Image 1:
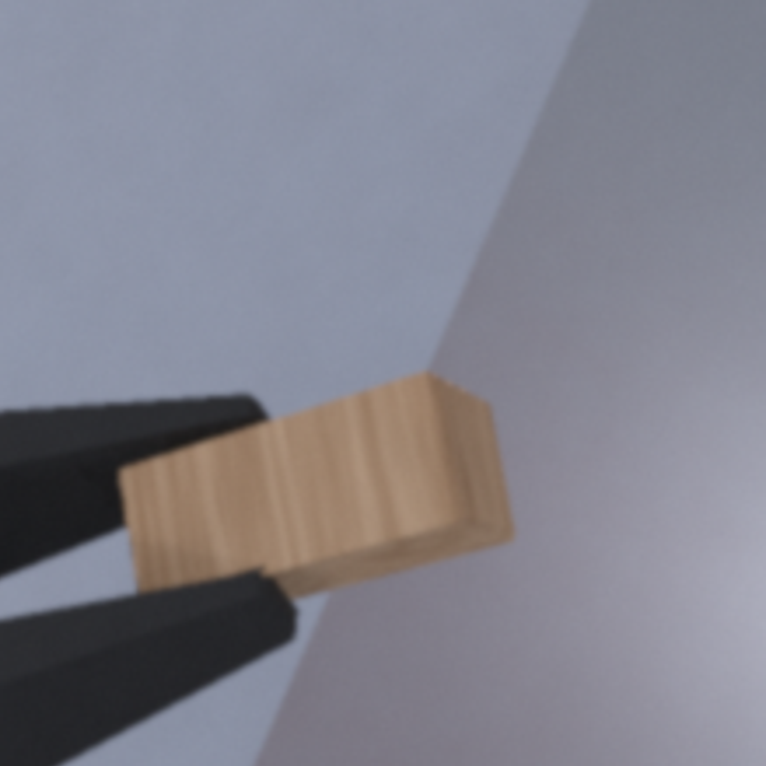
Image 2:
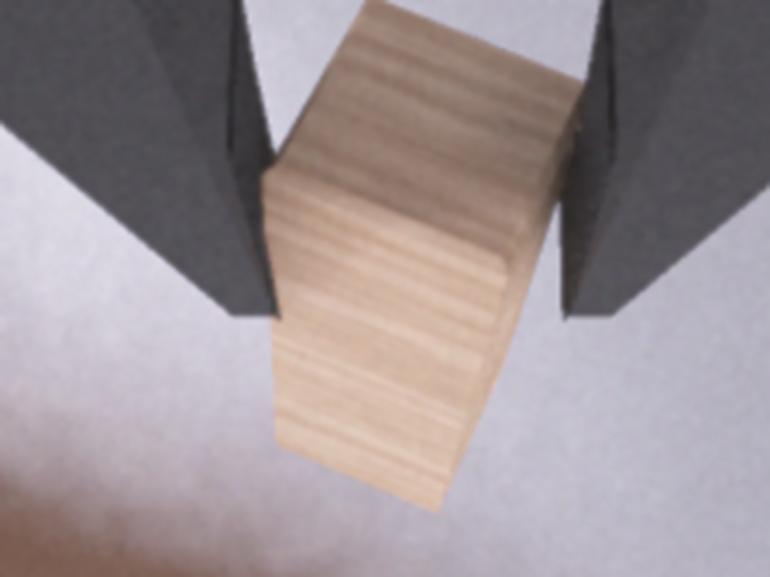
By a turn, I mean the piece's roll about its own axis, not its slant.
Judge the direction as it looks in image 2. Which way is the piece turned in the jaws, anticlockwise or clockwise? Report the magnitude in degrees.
Clockwise, 23°

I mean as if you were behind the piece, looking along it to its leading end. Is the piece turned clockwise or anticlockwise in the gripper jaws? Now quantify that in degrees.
Clockwise, 23°

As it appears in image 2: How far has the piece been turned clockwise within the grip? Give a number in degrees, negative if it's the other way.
23

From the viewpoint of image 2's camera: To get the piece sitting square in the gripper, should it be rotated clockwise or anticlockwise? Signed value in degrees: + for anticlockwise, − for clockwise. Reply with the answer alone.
23
